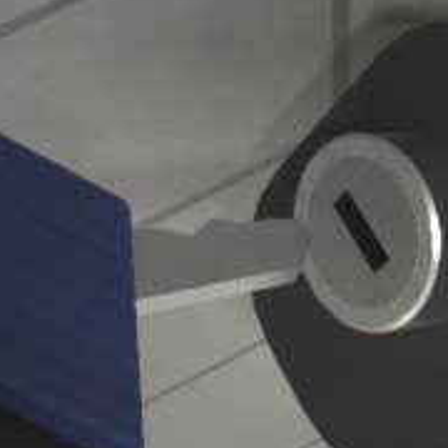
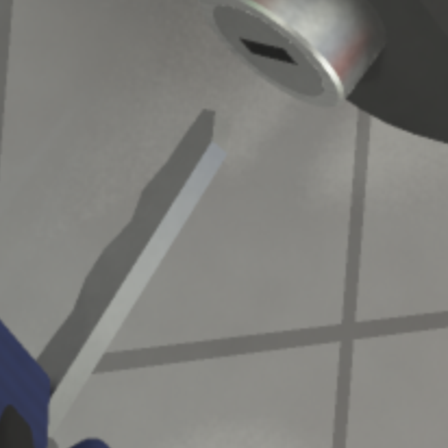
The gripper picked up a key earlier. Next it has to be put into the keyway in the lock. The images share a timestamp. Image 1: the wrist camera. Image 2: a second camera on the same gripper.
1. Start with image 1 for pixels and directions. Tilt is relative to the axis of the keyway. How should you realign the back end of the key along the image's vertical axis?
Tilt it up

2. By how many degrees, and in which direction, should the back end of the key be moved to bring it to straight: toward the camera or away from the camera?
4.1°, toward the camera

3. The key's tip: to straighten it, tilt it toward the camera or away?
Away, by 4.1°.

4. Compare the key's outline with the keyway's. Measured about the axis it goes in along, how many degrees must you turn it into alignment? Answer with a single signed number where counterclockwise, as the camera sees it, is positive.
-6.2 degrees

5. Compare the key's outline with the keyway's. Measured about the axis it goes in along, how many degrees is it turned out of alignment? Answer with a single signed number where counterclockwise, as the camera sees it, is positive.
+6.2 degrees

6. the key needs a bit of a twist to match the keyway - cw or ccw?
cw
